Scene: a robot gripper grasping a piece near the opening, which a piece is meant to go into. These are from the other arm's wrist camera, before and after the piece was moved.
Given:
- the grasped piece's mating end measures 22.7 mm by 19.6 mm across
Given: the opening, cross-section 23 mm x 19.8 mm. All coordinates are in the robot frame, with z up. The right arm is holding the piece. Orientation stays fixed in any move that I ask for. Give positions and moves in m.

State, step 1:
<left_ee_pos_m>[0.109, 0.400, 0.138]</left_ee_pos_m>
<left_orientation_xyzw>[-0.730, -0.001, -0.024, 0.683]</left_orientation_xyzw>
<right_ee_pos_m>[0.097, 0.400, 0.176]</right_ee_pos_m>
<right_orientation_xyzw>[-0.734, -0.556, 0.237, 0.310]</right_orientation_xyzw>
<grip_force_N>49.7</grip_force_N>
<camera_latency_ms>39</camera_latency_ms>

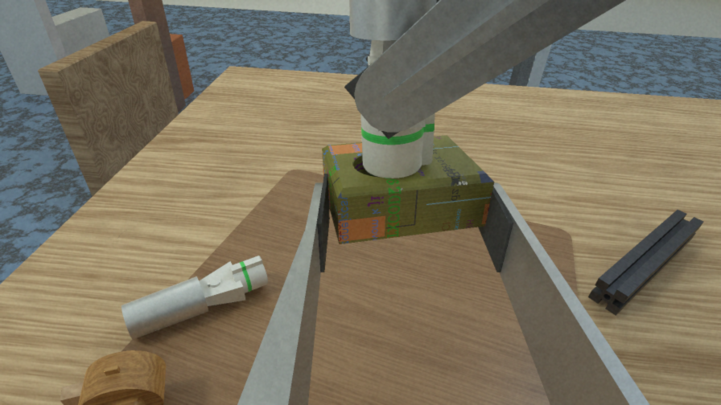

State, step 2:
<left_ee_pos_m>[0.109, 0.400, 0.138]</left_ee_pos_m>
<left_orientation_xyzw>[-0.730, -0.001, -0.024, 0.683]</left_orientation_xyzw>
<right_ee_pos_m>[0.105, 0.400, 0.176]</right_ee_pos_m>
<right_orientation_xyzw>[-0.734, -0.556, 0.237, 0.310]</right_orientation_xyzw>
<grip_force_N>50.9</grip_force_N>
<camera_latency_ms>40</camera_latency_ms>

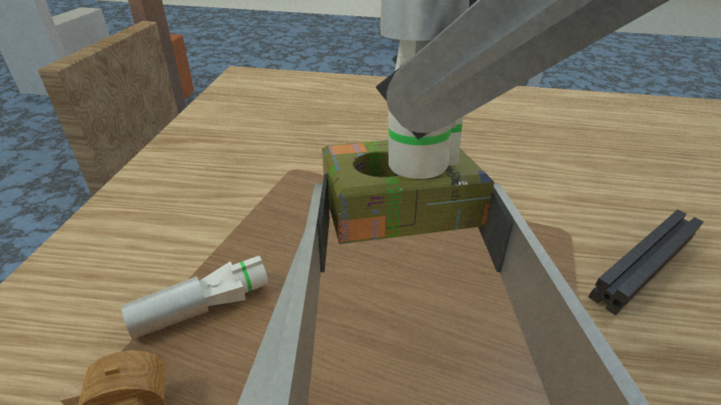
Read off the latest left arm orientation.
[-0.730, -0.001, -0.024, 0.683]
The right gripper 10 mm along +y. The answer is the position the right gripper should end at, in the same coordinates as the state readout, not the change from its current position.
[0.105, 0.410, 0.176]
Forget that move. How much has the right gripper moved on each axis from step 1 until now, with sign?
[0.008, 0.000, 0.000]
